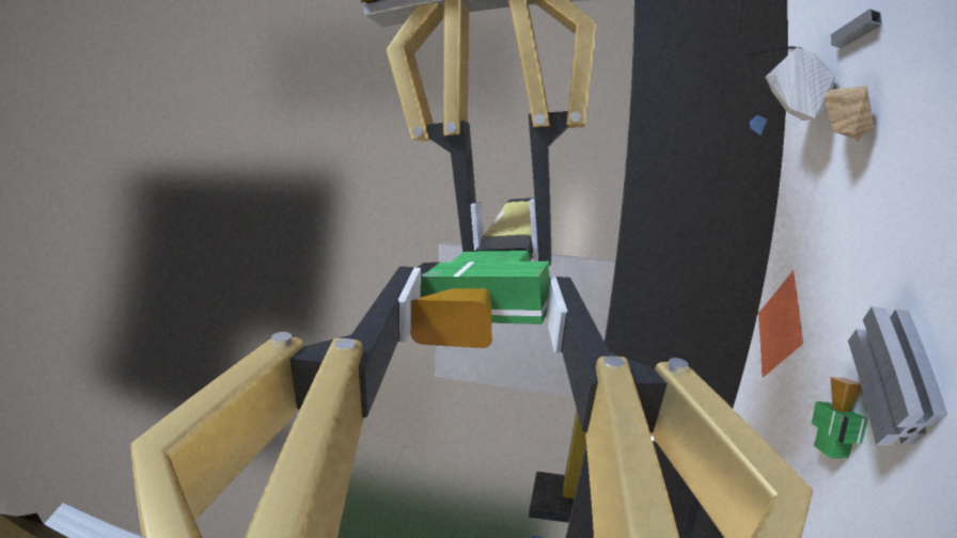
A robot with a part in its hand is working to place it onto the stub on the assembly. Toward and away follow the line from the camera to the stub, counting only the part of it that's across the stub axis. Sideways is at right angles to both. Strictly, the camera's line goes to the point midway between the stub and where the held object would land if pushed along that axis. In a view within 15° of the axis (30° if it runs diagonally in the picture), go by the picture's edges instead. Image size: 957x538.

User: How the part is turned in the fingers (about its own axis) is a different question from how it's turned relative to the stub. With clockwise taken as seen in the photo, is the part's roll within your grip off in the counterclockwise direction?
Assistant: Yes
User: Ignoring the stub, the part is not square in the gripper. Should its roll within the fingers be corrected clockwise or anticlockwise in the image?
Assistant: Clockwise
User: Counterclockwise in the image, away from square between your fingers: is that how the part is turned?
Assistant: Yes
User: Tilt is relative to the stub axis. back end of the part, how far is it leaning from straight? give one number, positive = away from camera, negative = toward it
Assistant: +4°
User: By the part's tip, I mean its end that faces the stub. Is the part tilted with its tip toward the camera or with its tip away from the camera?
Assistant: It's tilted 4° with its tip toward the camera.
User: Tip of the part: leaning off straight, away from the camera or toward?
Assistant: Toward
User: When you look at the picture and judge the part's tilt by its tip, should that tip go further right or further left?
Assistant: The tip should go further left.
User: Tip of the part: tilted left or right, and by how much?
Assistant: Right by 8°
